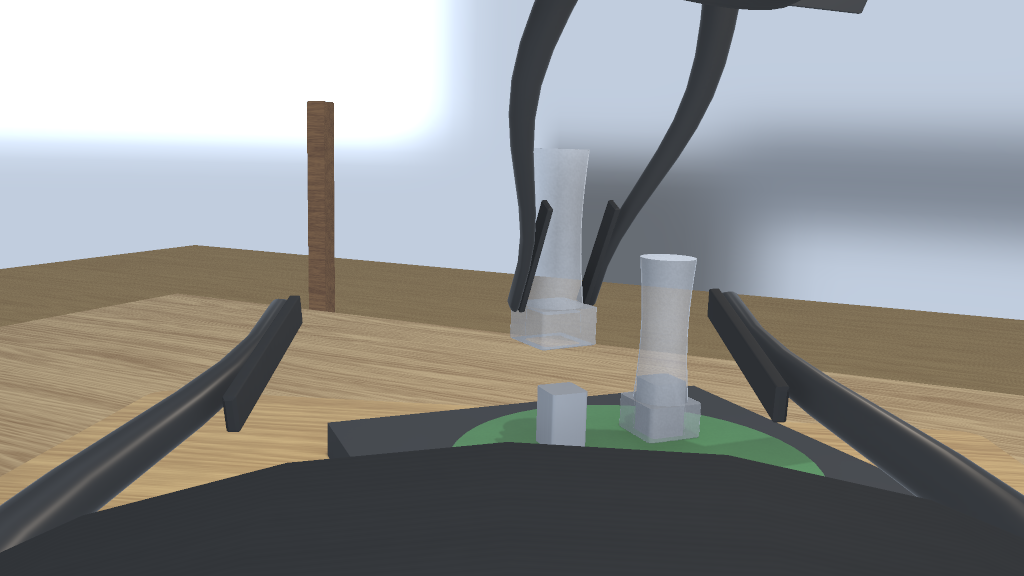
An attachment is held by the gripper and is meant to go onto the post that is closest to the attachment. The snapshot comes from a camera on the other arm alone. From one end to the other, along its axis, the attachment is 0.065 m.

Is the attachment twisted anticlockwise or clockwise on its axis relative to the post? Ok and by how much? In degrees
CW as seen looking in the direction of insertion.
Anticlockwise, 7°

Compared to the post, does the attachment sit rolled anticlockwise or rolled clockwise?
Anticlockwise

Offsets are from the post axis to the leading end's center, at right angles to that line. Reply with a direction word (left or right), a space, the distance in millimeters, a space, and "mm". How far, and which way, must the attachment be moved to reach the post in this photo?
right 4.0 mm

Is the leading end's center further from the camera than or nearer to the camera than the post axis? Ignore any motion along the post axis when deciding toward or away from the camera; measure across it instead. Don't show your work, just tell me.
Nearer

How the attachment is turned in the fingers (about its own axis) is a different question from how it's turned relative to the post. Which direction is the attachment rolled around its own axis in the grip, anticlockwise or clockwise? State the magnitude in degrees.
Anticlockwise, 7°

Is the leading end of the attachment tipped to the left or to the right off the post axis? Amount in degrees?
0°
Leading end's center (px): (552, 341)
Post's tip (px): (562, 388)
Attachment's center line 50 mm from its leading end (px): (557, 193)
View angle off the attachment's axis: 77°
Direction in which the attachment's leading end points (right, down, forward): [-0.03, 0.99, 0.16]
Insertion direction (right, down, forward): [-0.03, 0.99, 0.16]
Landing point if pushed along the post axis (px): (550, 389)
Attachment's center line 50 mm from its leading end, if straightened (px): (557, 193)
